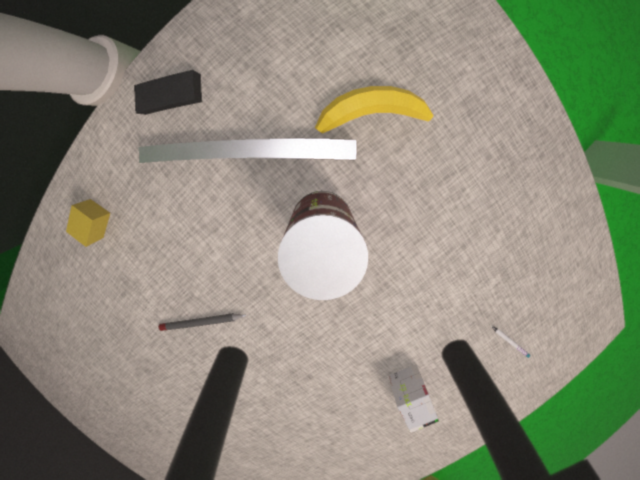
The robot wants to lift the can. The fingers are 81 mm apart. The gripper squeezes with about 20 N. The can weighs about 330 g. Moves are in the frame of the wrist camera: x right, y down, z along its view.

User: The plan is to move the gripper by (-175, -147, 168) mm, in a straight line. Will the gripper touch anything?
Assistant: No.

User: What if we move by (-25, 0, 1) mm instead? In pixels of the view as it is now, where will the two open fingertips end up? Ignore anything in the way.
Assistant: (193, 351) and (383, 354)

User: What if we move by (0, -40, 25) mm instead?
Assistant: (257, 257) and (426, 255)
